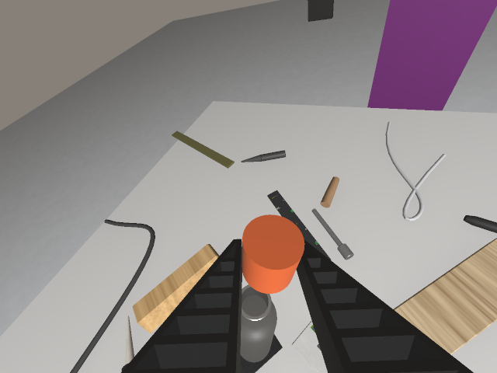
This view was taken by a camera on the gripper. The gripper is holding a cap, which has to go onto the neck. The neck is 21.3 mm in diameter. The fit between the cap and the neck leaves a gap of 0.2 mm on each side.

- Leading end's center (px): [267, 266]
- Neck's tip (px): [254, 300]
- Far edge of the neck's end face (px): [255, 284]
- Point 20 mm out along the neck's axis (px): [254, 287]
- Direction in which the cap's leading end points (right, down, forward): [-0.03, 0.71, 0.70]
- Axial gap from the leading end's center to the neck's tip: 45 mm
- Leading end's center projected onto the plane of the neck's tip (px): [263, 301]
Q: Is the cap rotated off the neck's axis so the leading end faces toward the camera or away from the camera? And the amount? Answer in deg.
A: 1.6 degrees away
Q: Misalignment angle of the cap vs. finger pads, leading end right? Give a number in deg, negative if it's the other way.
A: -3.8
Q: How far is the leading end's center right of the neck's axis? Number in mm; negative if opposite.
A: 6
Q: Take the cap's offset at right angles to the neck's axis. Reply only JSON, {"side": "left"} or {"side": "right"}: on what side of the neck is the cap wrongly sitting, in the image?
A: {"side": "right"}
